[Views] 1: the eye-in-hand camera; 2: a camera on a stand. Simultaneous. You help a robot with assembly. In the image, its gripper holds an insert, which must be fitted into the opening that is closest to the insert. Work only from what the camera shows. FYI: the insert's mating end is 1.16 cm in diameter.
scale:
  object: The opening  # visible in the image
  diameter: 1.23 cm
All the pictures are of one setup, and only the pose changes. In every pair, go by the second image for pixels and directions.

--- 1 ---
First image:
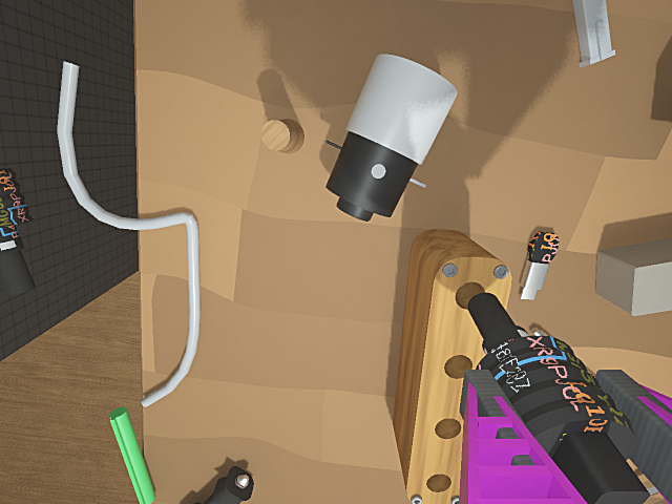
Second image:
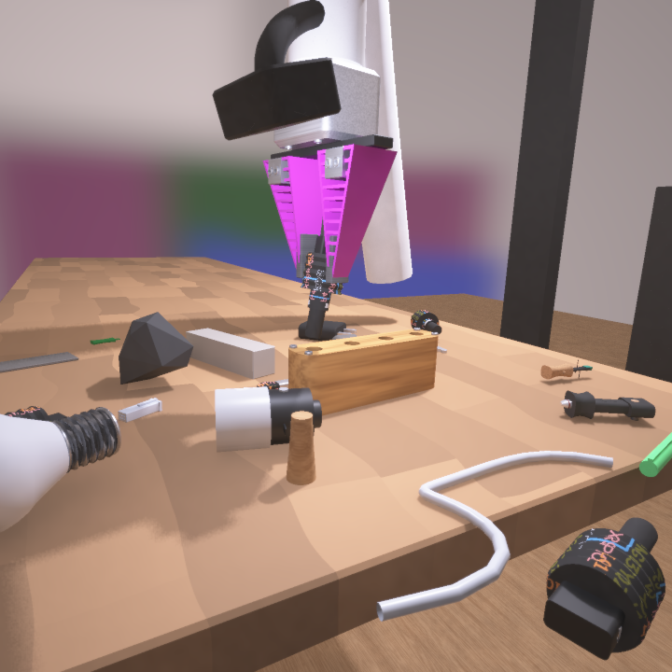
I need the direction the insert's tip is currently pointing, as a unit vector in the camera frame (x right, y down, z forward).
[-0.19, 0.98, 0.09]

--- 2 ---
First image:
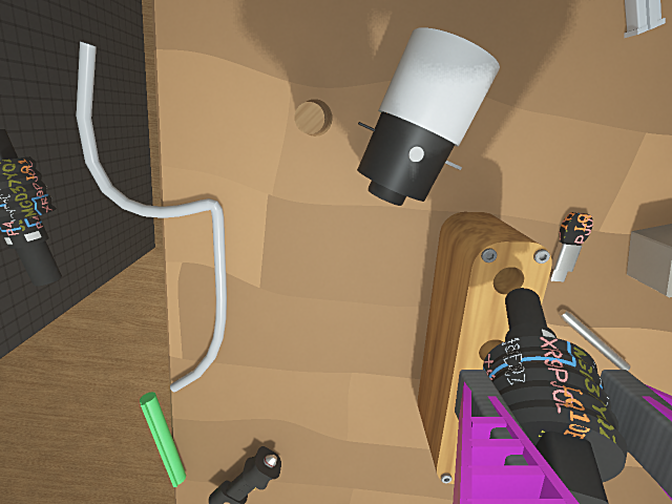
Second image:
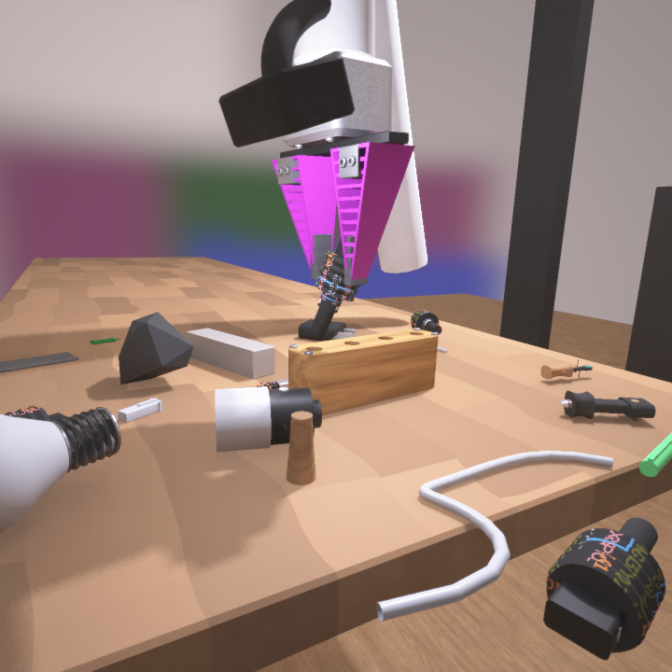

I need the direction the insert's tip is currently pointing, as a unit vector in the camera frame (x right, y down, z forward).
[-0.38, 0.88, 0.30]
